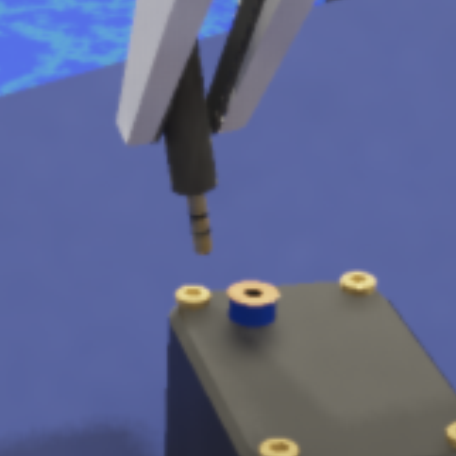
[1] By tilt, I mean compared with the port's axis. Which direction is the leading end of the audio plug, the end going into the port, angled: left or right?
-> right
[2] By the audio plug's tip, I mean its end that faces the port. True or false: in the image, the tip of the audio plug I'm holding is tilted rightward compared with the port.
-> True
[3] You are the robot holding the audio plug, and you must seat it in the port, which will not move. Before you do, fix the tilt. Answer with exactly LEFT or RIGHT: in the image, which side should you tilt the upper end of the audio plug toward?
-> RIGHT
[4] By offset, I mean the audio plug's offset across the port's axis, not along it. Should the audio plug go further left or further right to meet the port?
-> right
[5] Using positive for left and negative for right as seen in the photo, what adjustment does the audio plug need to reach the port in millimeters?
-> -9.4 mm
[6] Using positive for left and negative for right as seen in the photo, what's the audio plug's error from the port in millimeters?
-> +9.4 mm
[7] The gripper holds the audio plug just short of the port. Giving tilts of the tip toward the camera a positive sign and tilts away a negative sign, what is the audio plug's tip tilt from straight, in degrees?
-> -3°
